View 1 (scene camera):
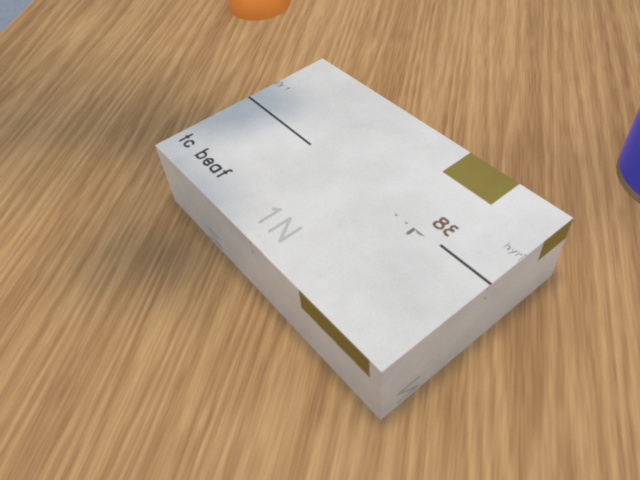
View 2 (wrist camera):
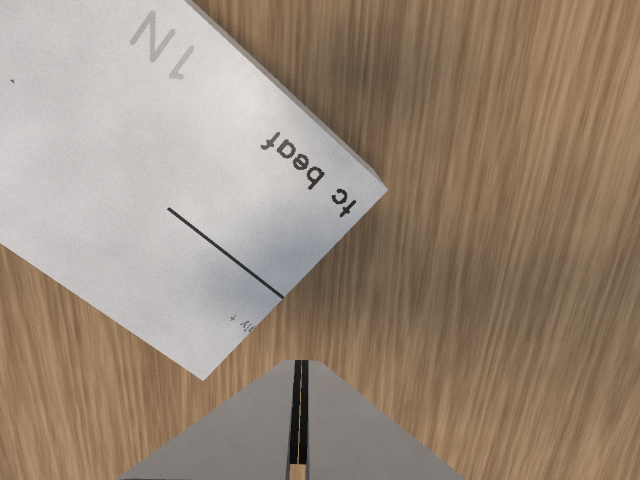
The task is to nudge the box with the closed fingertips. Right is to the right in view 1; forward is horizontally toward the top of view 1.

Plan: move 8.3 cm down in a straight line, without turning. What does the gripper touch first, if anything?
The box
